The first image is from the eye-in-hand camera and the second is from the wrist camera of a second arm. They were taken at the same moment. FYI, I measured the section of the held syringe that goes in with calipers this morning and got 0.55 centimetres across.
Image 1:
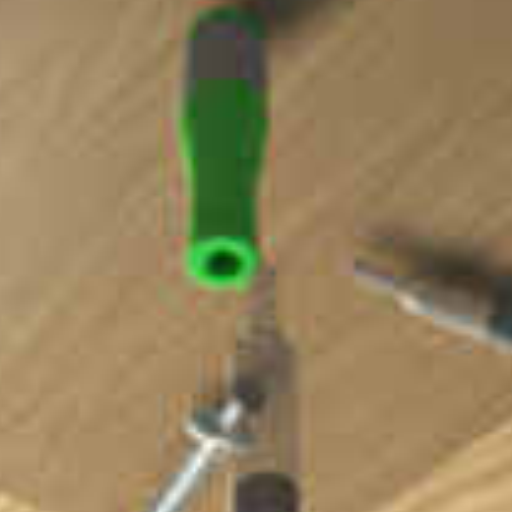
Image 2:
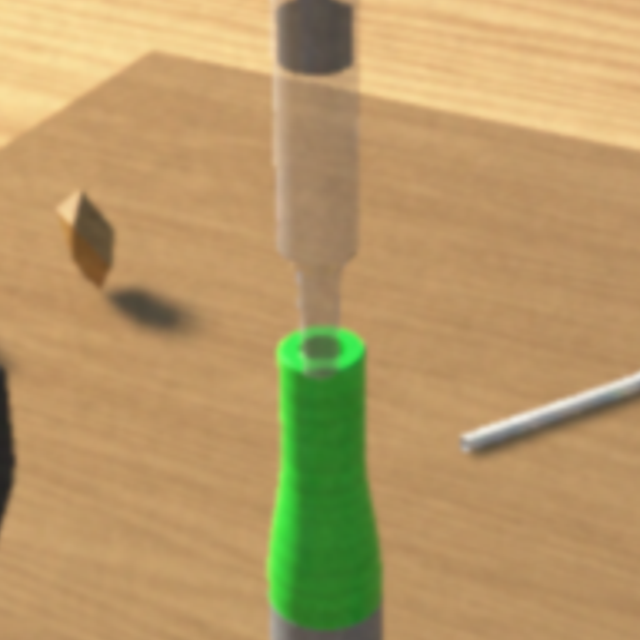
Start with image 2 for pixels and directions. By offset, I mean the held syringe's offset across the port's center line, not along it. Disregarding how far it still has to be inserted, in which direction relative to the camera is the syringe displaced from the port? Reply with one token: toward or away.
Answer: toward
